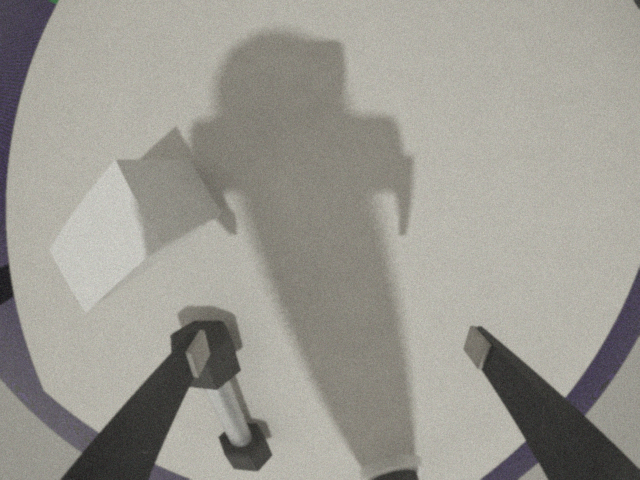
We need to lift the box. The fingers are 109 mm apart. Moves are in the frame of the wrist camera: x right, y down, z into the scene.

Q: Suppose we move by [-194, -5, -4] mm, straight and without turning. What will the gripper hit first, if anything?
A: Nothing

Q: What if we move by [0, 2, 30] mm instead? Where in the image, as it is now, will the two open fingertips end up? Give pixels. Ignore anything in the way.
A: [230, 325] and [438, 322]

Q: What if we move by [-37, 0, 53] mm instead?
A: [188, 306] and [363, 311]

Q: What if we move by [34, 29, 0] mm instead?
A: [292, 407] and [511, 378]
